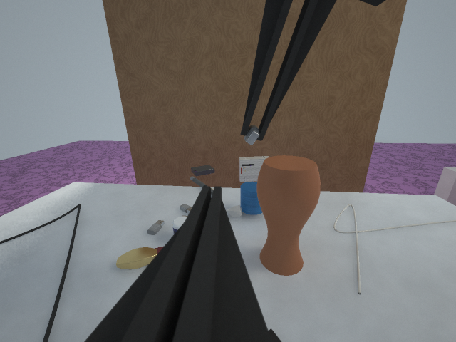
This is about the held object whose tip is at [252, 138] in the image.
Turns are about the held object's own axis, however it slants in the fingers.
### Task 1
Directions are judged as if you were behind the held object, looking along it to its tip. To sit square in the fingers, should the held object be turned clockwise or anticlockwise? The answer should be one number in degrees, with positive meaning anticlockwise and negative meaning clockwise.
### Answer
-15
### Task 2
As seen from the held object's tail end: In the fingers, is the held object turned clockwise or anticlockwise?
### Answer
anticlockwise
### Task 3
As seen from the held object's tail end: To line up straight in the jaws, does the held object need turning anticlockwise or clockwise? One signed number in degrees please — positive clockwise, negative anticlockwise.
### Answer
15
